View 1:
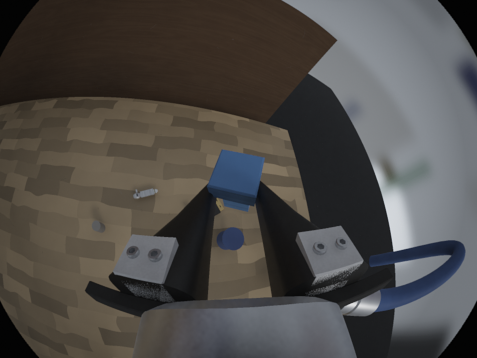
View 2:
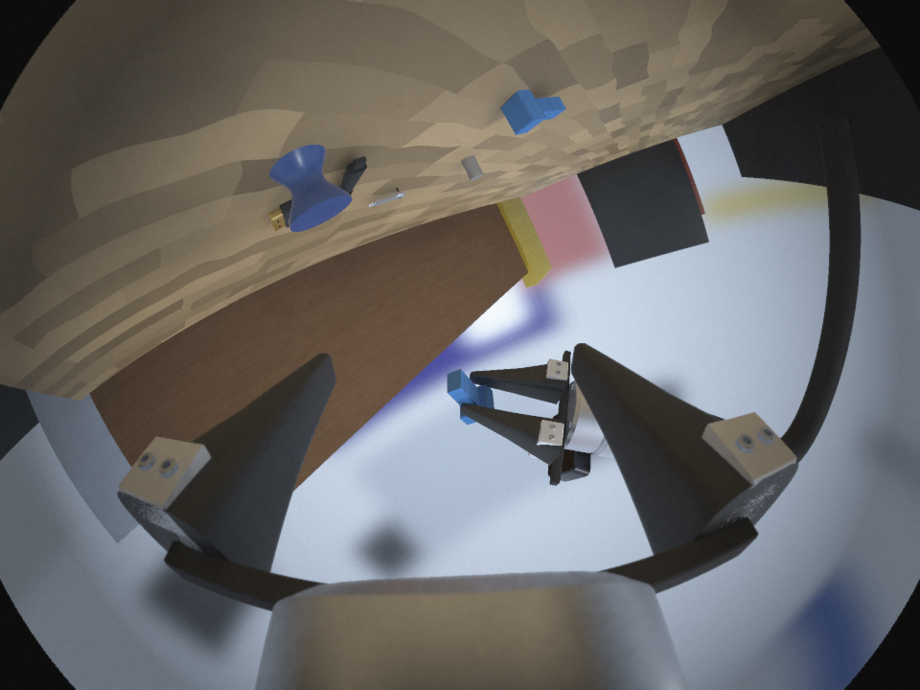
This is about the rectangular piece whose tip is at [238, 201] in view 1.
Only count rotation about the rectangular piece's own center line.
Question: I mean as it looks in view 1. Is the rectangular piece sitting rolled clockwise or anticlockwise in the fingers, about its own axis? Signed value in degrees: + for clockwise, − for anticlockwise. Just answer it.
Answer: +17

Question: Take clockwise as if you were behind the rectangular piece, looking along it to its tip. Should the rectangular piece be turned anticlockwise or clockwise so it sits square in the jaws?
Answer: anticlockwise
